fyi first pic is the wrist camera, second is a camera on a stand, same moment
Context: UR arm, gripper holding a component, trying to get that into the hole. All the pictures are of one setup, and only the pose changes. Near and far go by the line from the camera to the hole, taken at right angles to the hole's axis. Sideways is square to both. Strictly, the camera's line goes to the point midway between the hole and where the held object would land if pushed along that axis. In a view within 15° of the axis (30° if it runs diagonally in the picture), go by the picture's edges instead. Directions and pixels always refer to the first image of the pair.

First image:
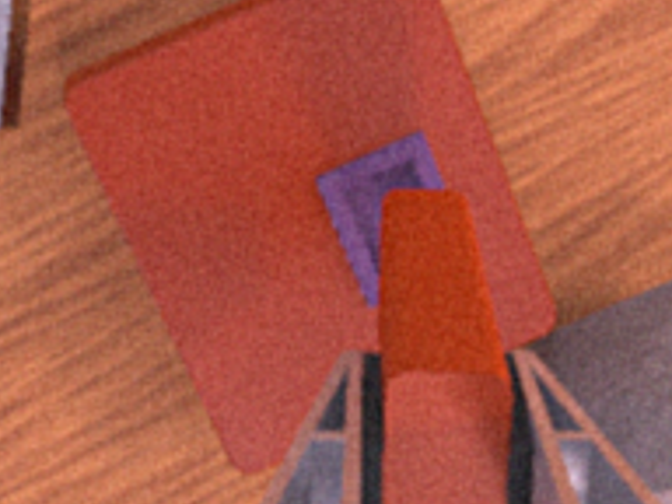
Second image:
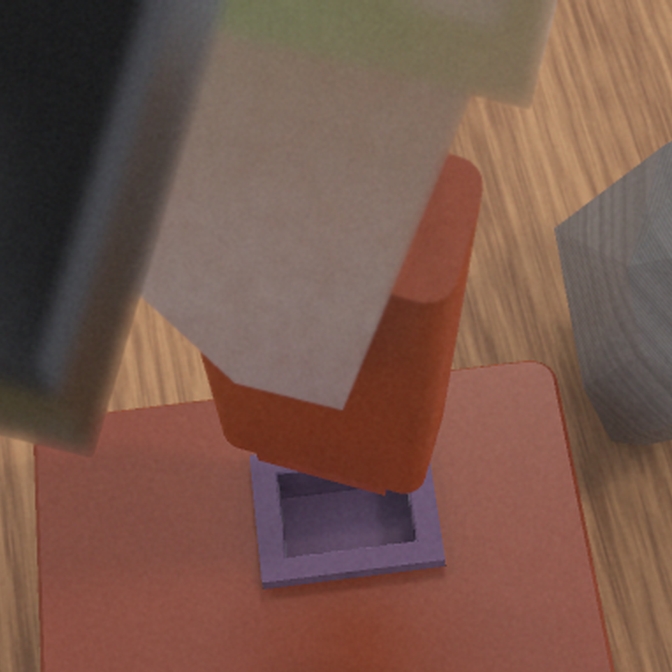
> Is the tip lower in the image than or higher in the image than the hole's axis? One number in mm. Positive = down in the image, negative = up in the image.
1
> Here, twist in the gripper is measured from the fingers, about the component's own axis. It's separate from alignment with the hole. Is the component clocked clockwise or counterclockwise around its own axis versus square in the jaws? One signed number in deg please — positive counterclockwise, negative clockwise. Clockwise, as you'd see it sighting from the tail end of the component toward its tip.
-2
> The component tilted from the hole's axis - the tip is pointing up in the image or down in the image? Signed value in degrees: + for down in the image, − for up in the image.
-7
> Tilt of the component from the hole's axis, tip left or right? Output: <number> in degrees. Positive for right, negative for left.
14
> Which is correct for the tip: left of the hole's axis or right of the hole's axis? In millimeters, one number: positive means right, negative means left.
-2
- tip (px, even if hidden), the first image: (420, 251)
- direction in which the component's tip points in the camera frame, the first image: [0.01, -0.32, 0.95]

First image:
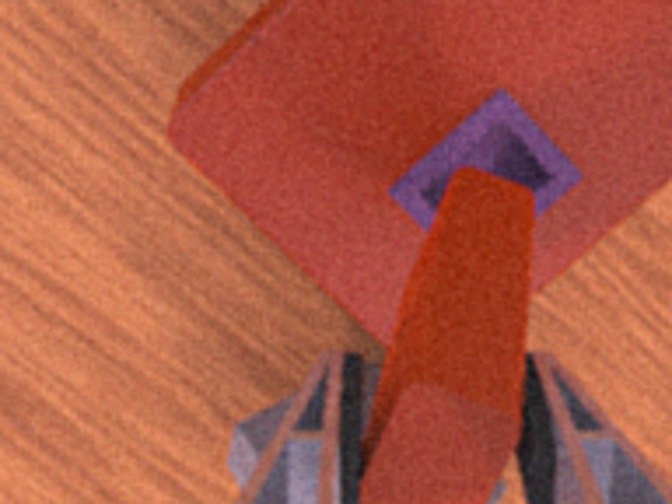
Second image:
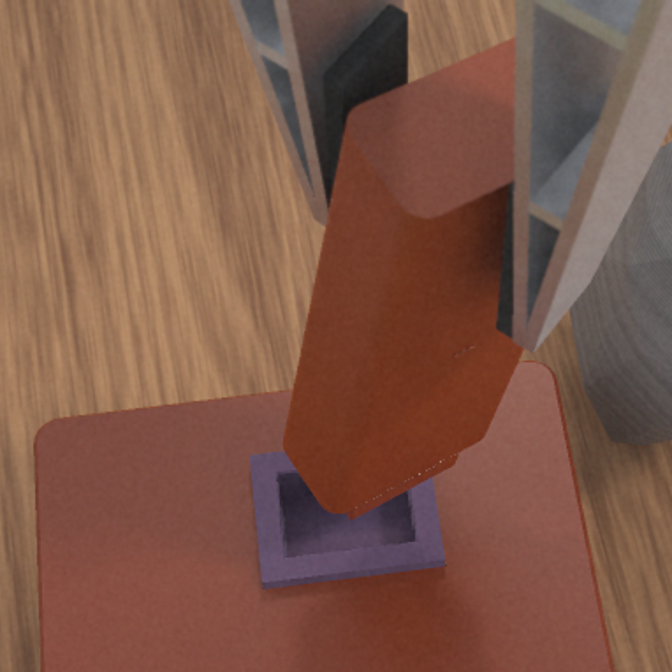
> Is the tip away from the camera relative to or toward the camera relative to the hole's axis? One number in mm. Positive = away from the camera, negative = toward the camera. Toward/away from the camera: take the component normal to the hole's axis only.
2
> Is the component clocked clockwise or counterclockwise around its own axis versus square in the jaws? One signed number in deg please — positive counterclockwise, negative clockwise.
-20
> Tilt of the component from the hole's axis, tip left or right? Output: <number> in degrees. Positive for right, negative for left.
12
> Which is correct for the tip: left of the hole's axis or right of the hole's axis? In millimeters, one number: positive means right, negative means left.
-5
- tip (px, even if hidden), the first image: (471, 229)
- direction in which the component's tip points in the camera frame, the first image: [0.16, -0.39, 0.91]
